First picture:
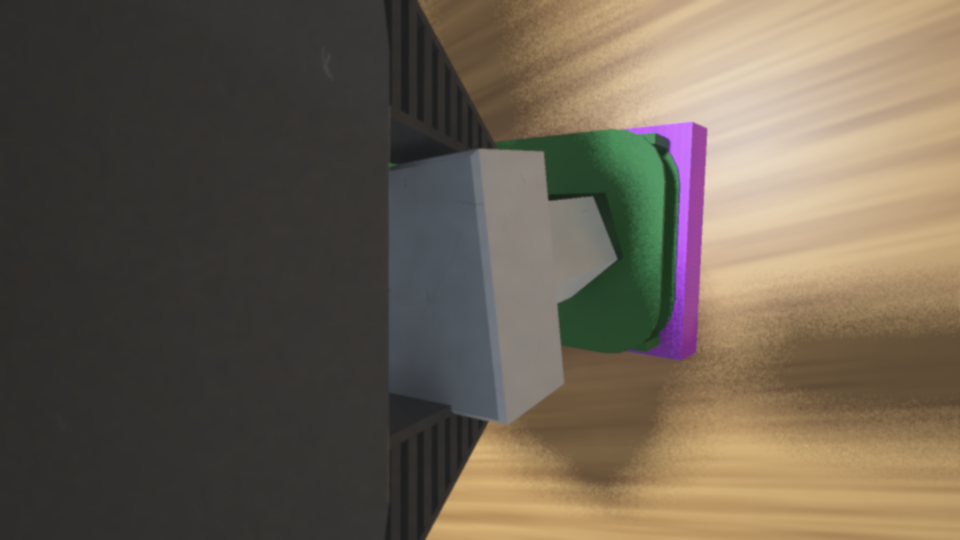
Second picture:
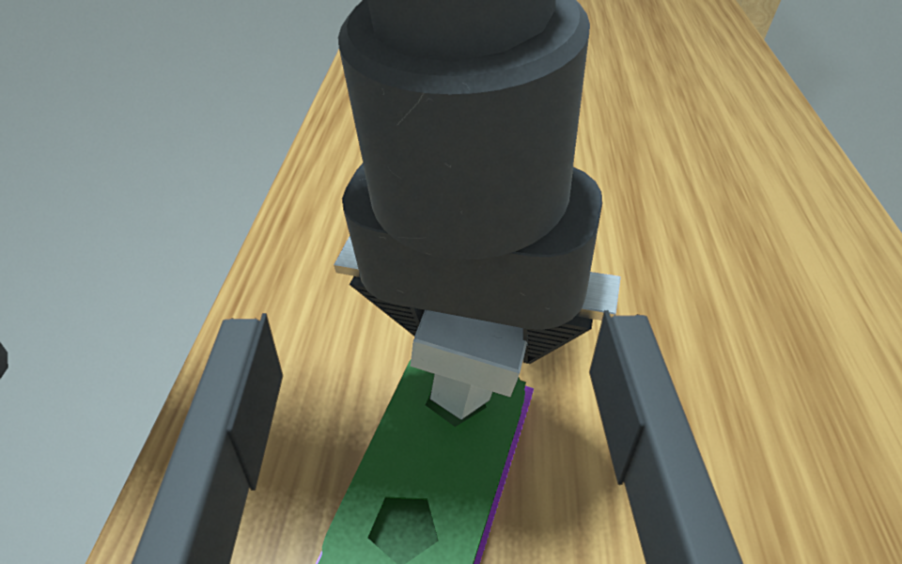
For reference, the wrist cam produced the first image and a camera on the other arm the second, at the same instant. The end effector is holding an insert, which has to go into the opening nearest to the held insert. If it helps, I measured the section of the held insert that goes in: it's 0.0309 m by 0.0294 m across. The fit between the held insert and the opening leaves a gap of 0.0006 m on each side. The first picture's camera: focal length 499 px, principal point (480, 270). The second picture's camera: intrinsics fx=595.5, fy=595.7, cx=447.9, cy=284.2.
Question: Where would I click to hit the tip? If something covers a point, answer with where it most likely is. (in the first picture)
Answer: (568, 243)

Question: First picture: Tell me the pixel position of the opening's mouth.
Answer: (573, 238)

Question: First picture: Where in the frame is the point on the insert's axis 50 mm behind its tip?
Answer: (465, 271)

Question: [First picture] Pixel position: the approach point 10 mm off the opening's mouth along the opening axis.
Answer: (558, 239)

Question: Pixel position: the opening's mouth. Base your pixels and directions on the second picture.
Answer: (456, 397)

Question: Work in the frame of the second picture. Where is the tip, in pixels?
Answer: (459, 391)

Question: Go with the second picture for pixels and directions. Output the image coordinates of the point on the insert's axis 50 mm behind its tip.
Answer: (472, 340)

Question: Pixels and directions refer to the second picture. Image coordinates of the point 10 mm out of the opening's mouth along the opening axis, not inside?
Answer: (456, 388)

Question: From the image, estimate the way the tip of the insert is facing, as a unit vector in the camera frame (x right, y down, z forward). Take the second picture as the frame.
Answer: [-0.11, 0.61, 0.78]

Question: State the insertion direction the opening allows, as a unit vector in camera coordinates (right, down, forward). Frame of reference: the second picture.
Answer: [-0.02, 0.64, 0.77]

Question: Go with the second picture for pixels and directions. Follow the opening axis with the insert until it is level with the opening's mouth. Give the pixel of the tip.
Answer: (459, 396)

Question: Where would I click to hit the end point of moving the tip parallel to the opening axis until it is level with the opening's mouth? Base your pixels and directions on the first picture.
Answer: (576, 242)

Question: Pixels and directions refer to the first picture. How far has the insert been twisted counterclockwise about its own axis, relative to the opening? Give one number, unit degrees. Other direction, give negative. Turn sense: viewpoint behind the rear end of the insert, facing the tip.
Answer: 4

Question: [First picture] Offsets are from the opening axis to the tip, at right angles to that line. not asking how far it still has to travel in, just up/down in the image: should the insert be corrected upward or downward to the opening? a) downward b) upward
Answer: b

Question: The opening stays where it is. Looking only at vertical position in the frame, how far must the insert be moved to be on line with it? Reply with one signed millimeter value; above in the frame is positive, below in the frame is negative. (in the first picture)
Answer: +1.4 mm

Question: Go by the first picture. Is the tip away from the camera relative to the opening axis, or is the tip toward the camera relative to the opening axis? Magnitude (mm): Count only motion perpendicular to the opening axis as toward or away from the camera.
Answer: toward, 0.9 mm

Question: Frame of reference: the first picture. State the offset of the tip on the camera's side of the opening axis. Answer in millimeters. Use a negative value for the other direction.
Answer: 0.9

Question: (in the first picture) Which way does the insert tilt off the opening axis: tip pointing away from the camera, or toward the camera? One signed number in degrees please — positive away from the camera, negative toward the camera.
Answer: 0

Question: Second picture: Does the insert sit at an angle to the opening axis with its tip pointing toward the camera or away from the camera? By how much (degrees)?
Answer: away, 1 degree
